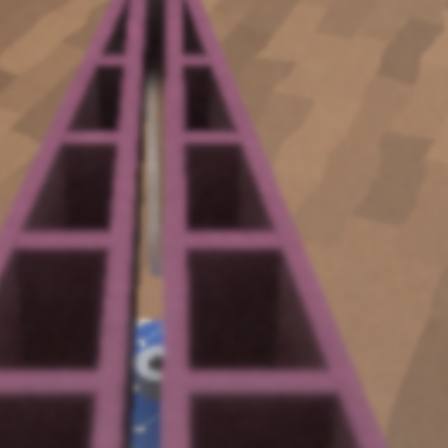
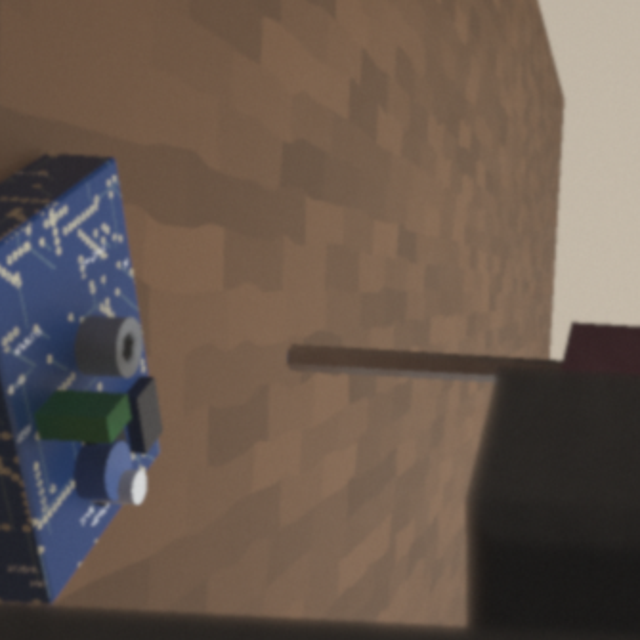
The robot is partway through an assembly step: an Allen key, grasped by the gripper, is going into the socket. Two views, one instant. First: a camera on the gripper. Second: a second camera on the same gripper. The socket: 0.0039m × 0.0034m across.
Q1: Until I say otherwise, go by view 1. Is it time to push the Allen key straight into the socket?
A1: Yes. It's lined up and straight, so slide it straight in.
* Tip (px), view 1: (158, 271)
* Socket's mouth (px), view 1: (158, 362)
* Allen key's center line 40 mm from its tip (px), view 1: (156, 61)
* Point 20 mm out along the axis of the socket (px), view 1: (157, 274)
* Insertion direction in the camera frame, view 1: [0.00, 0.89, 0.45]
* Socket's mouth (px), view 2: (129, 347)
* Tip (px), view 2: (289, 357)
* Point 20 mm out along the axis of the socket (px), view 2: (285, 356)
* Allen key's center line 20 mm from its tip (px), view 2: (444, 366)
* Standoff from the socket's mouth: 20.5 mm
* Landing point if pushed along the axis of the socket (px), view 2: (129, 348)
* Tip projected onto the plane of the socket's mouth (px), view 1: (159, 362)
